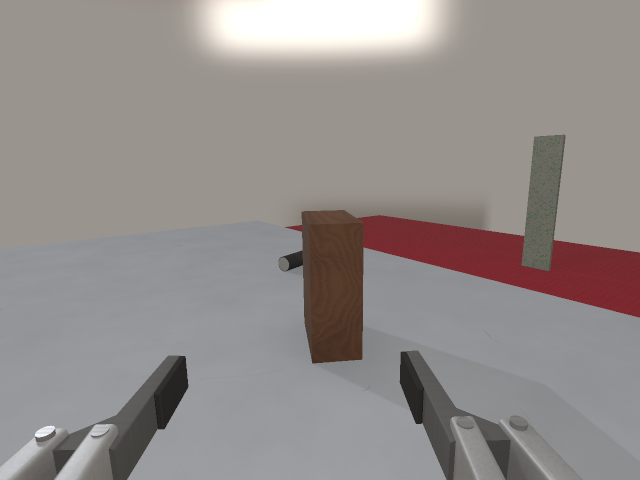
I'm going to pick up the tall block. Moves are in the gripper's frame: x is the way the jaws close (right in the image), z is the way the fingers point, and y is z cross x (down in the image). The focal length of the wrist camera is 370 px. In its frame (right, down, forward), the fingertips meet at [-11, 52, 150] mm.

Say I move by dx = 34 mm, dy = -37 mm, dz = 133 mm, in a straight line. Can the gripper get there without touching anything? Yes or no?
Yes
